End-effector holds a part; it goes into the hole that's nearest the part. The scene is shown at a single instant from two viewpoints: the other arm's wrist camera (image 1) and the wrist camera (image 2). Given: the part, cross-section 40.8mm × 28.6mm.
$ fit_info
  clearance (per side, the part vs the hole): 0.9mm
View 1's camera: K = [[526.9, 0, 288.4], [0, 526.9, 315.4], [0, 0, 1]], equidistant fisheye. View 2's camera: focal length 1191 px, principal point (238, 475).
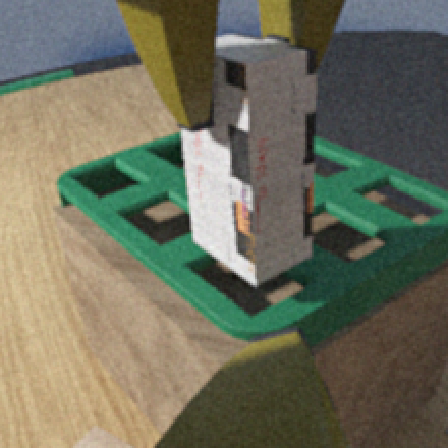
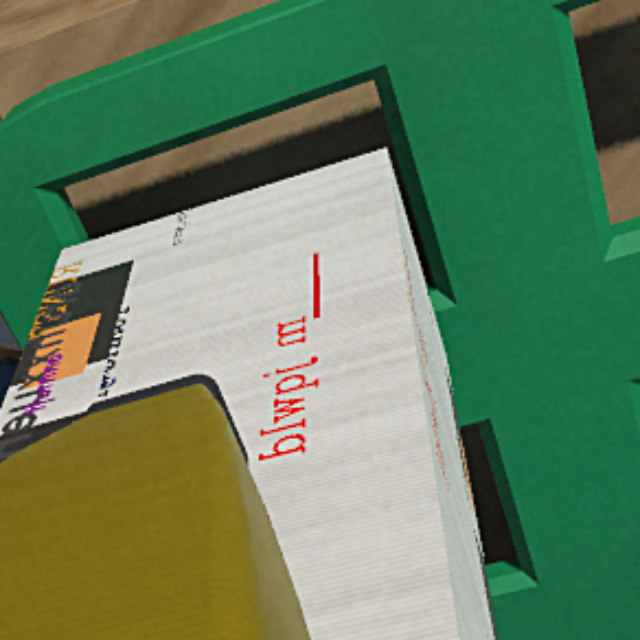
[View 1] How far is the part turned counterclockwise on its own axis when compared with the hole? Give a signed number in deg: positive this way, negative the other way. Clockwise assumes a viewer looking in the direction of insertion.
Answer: -1
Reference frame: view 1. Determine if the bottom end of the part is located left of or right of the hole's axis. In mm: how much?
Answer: right, 1.7 mm
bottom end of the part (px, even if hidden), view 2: (258, 301)
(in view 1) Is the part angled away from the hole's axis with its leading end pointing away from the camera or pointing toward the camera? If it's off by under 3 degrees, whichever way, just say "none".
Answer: none
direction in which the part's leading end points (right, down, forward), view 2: [0.05, -0.59, 0.81]
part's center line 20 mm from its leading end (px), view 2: (252, 385)
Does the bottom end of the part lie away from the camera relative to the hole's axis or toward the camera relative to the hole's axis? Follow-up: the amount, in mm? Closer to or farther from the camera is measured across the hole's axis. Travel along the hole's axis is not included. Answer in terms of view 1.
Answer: away, 1.8 mm
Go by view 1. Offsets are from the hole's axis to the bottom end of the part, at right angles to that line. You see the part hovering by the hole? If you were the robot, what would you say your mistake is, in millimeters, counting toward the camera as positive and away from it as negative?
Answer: -1.8 mm
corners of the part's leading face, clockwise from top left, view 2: (67, 250), (383, 151), (441, 351), (151, 429)
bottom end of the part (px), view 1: (251, 249)
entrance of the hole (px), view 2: (250, 248)
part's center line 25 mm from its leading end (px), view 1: (248, 195)
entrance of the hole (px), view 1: (247, 272)
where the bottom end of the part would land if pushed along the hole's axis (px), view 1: (251, 269)
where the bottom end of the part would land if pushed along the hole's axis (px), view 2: (259, 263)
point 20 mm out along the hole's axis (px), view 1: (246, 231)
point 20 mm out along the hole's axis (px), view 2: (246, 326)
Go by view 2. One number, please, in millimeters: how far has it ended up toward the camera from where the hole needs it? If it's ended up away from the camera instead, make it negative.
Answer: -2.1 mm
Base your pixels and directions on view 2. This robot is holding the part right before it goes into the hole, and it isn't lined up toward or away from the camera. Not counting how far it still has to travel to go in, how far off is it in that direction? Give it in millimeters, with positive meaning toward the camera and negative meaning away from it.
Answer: -2.1 mm
